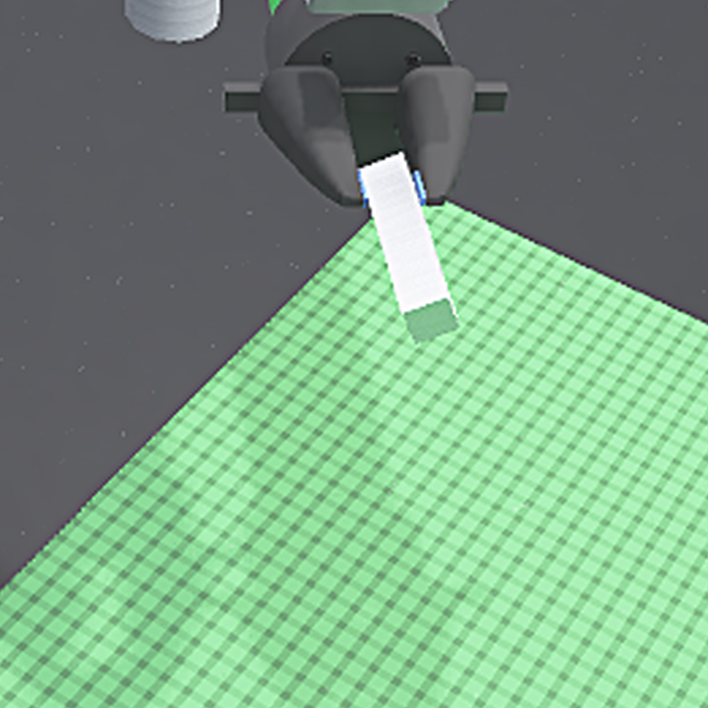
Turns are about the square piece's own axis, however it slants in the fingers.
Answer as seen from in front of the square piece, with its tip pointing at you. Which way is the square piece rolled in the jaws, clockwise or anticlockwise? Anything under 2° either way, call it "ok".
Anticlockwise
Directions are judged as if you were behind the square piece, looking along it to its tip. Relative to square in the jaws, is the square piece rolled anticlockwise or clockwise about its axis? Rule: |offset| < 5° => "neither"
Clockwise
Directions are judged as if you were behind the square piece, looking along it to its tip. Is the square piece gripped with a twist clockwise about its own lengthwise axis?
Yes
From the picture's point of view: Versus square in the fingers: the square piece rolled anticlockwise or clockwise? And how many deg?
Anticlockwise, 25°
